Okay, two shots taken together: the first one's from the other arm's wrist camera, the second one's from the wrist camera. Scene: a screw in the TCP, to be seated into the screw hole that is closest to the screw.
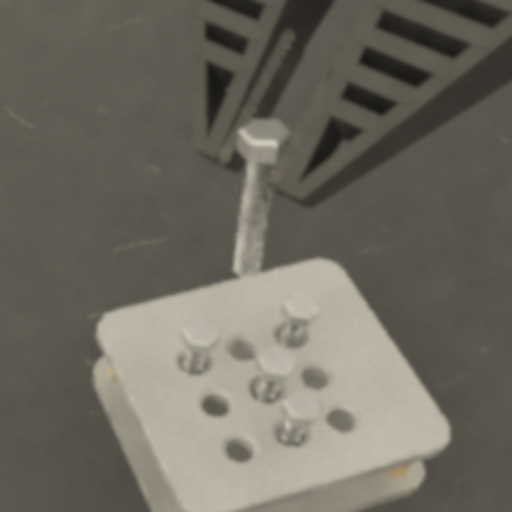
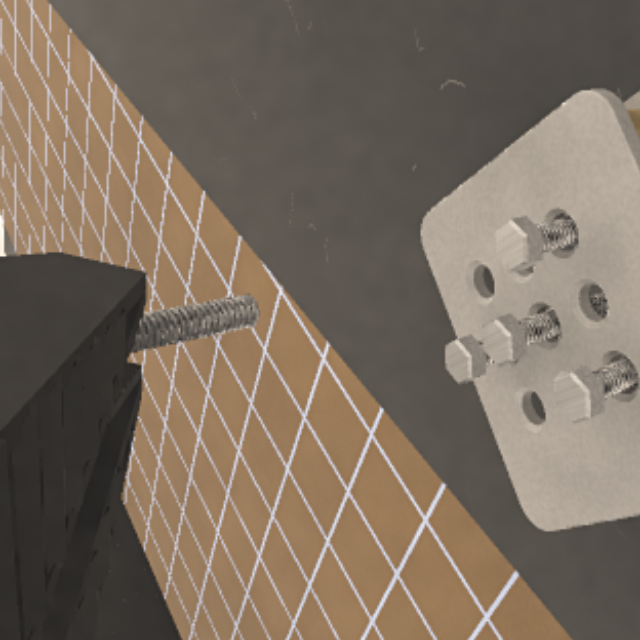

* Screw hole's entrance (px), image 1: (216, 403)
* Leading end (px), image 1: (246, 269)
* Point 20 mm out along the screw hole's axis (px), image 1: (235, 335)
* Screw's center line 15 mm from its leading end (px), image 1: (258, 185)
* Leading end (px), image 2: (250, 310)
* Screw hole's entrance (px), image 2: (517, 259)
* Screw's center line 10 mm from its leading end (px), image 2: (164, 327)
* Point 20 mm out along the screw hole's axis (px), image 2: (403, 290)
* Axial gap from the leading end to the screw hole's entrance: 39 mm
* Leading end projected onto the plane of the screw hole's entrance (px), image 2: (504, 246)
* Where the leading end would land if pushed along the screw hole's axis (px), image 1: (207, 414)
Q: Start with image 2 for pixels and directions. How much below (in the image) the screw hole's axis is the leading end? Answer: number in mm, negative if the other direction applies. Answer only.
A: -2
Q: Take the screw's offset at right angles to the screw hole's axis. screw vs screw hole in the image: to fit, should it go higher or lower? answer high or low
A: low
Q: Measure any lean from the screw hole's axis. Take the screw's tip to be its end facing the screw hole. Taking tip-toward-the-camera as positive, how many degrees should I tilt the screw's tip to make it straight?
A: 8.9 degrees
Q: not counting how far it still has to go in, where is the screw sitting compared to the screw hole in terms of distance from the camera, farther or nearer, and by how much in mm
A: farther, 2 mm
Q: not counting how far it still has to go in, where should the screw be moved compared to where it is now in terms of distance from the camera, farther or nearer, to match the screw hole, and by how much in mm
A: nearer, 2 mm
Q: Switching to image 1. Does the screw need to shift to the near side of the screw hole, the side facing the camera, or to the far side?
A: far
